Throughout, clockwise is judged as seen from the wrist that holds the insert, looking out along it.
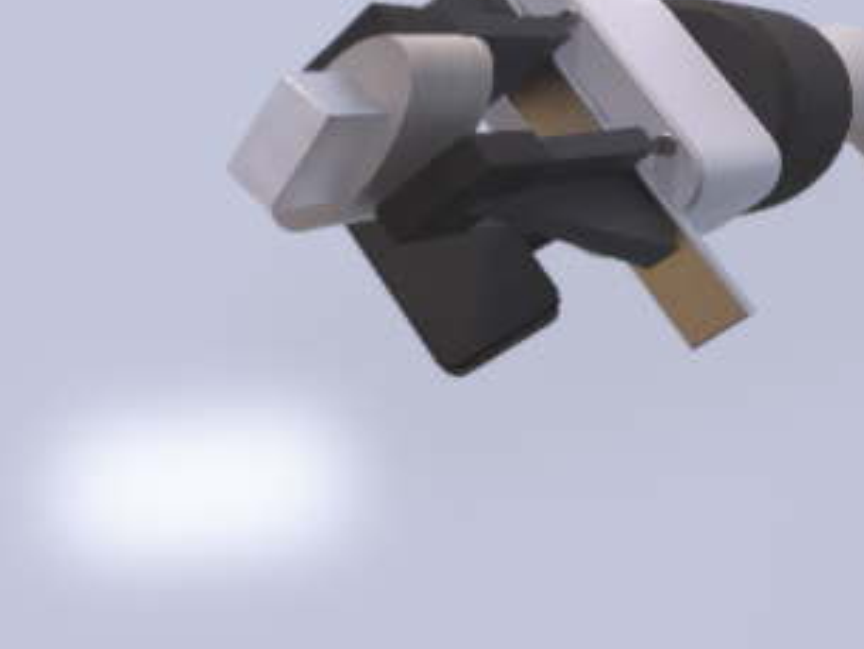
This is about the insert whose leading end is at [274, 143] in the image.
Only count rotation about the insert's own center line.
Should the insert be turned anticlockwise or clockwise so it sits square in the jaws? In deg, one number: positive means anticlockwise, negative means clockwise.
14
